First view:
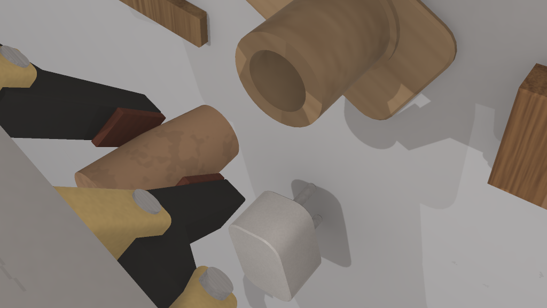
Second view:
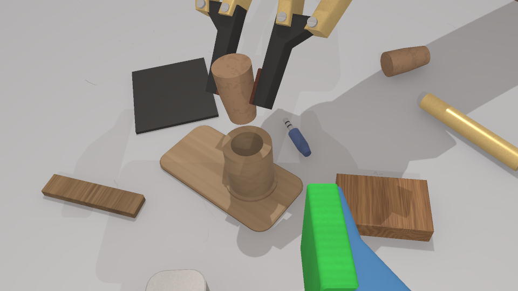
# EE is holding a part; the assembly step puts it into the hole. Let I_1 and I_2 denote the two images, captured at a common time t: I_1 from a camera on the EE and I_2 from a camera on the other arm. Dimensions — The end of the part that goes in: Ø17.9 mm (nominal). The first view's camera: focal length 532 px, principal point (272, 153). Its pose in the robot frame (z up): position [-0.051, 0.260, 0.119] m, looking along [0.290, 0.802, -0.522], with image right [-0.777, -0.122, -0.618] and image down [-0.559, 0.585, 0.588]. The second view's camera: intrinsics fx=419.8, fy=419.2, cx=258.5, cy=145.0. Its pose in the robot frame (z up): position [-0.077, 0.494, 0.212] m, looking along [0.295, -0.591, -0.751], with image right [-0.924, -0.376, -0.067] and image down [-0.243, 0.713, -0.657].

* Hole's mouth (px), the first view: (276, 81)
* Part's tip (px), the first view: (217, 131)
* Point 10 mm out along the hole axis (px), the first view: (251, 103)
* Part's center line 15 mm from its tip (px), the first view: (167, 166)
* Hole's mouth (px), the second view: (246, 143)
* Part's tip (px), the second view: (243, 115)
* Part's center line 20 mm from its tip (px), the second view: (235, 84)
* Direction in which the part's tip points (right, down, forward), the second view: [0.15, 0.68, 0.72]
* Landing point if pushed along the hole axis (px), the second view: (246, 143)
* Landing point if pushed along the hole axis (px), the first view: (276, 81)

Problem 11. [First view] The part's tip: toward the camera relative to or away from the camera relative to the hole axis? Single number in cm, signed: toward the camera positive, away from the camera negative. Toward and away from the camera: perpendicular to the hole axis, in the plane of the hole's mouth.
-0.01

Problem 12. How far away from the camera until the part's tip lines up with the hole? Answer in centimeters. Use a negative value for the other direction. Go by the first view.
-0.01

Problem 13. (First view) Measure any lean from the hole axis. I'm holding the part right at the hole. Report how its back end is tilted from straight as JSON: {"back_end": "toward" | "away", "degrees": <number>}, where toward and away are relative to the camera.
{"back_end": "away", "degrees": 1.9}

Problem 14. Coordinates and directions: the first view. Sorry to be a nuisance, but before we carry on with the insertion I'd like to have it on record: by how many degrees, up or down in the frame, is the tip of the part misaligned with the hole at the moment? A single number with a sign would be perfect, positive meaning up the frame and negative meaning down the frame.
-4.7°

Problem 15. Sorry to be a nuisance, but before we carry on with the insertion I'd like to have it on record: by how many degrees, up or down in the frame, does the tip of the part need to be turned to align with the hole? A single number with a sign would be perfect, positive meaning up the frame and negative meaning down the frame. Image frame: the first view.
+4.7°
